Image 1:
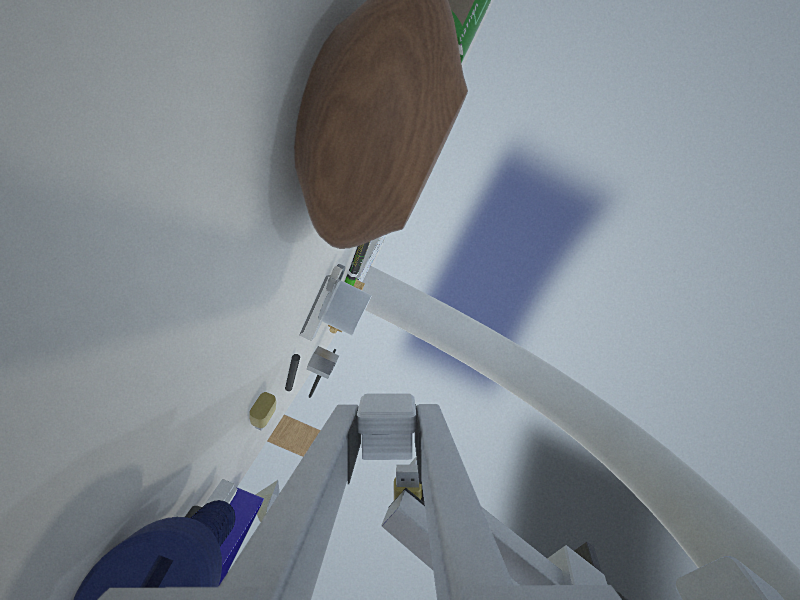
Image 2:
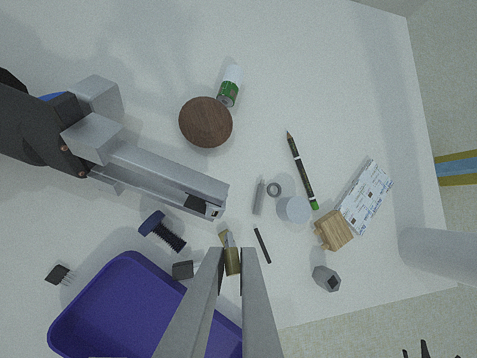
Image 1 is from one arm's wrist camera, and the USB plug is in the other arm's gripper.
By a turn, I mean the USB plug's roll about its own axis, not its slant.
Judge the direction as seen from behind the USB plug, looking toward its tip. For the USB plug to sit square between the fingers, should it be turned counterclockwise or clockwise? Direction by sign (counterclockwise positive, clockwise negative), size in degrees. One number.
17
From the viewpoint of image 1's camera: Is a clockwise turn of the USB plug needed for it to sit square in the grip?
Yes
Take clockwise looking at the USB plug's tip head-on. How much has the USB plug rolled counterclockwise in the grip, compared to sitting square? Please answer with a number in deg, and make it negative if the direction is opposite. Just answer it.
17
